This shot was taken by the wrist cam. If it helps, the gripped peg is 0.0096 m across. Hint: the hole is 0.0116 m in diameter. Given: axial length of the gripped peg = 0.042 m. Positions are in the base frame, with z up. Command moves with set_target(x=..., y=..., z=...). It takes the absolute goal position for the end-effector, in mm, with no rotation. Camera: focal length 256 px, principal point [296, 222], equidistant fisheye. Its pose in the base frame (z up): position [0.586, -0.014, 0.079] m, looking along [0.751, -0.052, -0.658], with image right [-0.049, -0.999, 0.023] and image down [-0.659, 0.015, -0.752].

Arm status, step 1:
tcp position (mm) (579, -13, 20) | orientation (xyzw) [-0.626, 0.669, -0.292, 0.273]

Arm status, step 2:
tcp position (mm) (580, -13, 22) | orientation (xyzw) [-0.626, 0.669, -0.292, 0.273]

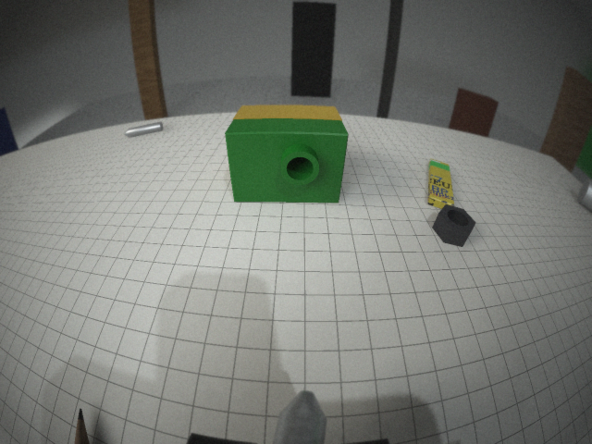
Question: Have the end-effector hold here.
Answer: set_target(x=580, y=-13, z=22)
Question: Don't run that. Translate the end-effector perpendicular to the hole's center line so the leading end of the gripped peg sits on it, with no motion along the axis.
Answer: set_target(x=580, y=-13, z=24)
